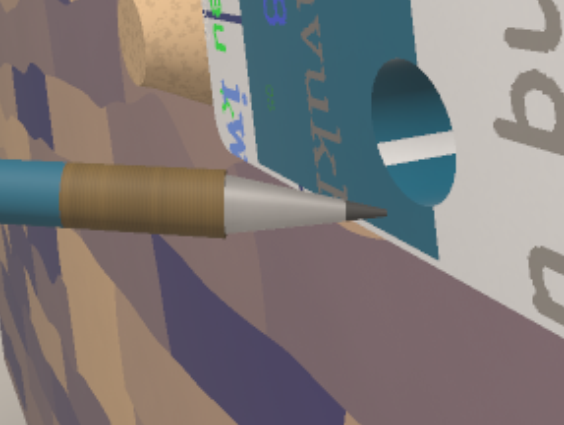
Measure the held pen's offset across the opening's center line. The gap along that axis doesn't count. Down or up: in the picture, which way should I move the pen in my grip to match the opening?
up
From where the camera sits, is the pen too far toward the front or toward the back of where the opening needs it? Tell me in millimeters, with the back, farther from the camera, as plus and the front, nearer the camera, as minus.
+5.4 mm
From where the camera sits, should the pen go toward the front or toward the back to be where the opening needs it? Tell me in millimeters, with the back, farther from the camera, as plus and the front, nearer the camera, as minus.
-5.4 mm
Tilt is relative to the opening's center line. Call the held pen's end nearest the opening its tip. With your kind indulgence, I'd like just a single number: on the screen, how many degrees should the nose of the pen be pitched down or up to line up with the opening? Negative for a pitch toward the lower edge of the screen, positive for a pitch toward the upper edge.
+13°
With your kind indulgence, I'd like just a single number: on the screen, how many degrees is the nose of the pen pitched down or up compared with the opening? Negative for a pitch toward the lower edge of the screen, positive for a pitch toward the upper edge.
-13°
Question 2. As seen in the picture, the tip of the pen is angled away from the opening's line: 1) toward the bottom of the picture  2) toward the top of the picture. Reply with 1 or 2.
1
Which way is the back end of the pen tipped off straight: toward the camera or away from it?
The back end is tipped away from the camera.
